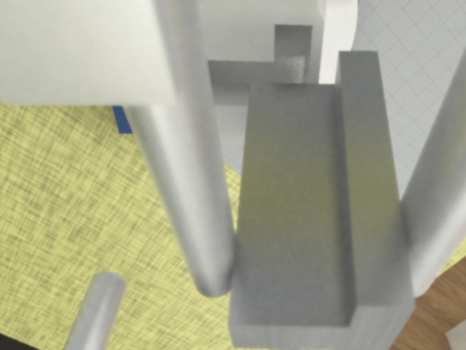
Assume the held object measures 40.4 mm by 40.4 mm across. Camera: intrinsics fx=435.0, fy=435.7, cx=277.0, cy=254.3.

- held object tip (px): x=308, y=103
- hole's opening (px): x=251, y=84
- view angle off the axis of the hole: 25 degrees
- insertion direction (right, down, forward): [0.01, -0.71, 0.70]
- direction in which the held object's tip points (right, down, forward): [0.03, -0.85, 0.52]
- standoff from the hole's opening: 7.4 mm
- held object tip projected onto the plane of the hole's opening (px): x=308, y=93
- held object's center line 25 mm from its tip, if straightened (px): x=311, y=141
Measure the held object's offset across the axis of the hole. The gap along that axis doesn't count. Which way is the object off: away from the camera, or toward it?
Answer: away
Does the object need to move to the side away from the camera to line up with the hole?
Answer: No
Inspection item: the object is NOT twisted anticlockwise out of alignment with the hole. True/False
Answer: False
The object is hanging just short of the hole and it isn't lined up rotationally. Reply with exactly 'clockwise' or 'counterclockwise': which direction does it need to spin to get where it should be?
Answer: clockwise
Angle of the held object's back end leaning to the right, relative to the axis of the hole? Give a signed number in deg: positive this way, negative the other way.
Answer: -1
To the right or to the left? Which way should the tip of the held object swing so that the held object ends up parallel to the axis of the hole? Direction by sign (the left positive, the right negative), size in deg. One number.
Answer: 1
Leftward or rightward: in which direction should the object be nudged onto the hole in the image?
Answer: Leftward
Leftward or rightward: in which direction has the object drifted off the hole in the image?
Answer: Rightward
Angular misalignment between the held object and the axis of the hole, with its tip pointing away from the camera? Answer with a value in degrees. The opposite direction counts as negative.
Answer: -13
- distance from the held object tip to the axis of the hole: 20.7 mm
